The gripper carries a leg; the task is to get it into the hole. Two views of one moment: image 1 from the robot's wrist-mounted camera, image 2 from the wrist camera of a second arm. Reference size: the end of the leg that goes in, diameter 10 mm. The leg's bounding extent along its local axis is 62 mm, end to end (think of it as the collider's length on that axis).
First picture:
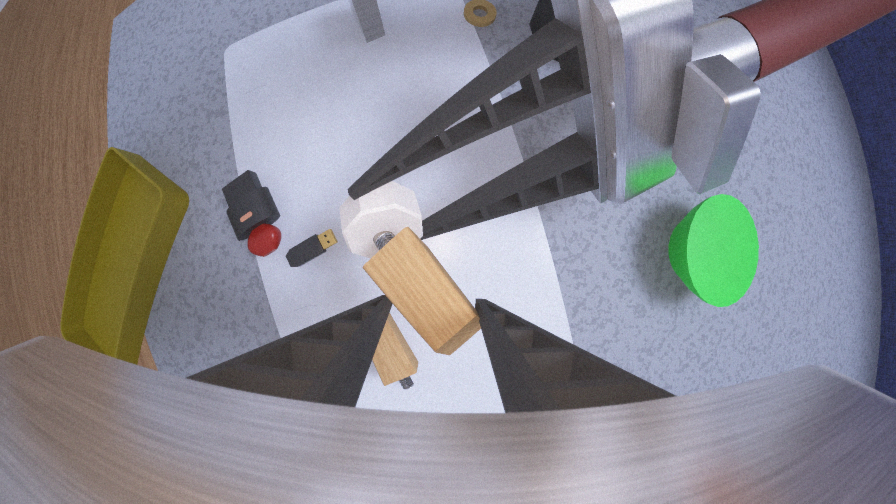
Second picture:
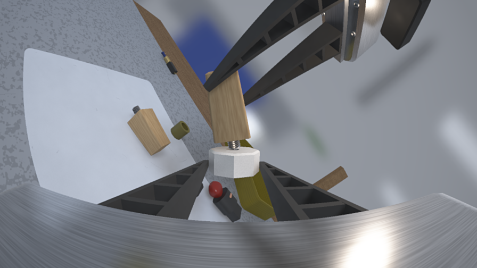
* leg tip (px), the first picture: (383, 239)
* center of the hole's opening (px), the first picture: (383, 238)
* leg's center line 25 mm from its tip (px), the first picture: (411, 275)
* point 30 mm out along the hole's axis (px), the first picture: (395, 289)
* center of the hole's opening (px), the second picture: (232, 149)
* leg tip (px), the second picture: (234, 147)
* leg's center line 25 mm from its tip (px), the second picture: (229, 118)
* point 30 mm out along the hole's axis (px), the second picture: (233, 112)
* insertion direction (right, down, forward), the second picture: [-0.03, 1.00, 0.07]
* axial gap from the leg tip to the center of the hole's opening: 1.8 mm
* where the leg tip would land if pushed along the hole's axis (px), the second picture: (234, 149)
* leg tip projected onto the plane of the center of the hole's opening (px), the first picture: (382, 236)

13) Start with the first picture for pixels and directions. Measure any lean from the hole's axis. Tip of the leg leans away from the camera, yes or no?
No

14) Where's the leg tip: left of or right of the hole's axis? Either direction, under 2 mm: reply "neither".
neither

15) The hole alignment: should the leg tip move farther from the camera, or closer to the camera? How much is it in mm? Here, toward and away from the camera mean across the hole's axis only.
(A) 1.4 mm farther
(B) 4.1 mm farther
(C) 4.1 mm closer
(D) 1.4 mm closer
A

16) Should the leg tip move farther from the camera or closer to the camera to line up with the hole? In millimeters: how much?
1.4 mm farther

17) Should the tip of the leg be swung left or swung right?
It should be swung right.

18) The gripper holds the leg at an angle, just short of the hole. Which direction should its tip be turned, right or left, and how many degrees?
Right, 22 degrees

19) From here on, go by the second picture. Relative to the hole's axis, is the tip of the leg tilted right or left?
right

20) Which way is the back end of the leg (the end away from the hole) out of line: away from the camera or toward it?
Toward it

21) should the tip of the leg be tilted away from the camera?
no
